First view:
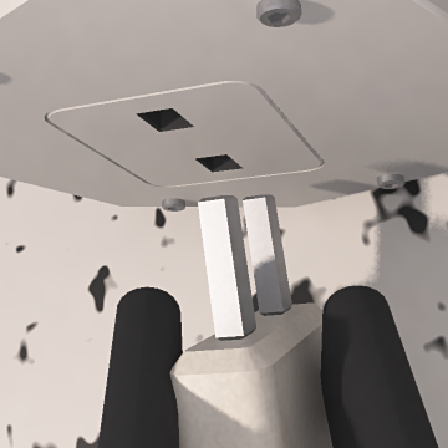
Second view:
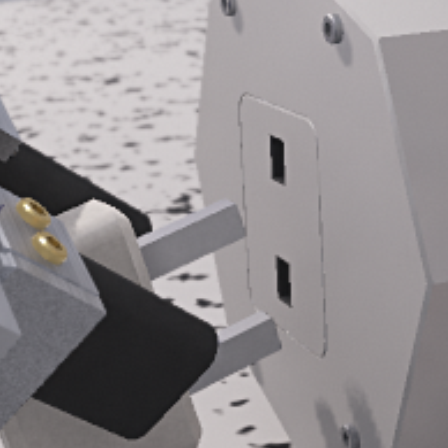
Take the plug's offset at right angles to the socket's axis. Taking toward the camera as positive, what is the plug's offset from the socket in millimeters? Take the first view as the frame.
-5 mm

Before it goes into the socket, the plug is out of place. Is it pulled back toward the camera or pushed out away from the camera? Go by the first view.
Pushed out

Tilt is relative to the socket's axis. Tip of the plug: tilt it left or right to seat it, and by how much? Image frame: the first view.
Right by 7°

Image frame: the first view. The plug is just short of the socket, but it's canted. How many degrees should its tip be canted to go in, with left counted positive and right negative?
-7°

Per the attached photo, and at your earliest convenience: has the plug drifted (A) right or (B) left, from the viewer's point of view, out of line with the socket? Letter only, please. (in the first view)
A

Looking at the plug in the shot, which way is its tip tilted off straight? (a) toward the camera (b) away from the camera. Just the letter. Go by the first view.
a

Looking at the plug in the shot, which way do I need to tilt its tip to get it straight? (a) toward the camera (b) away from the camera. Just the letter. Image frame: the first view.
b
